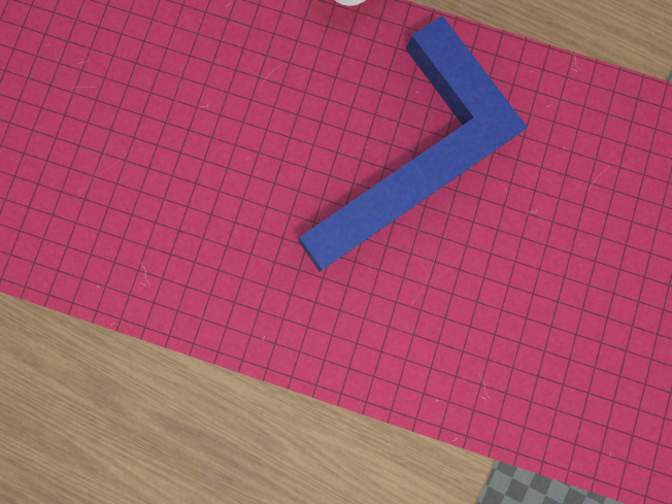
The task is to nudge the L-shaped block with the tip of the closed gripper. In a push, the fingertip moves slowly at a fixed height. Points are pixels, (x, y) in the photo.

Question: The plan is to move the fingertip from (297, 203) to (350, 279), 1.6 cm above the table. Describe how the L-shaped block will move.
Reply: It slides, and turns counterclockwise by about 20° (seen from above).
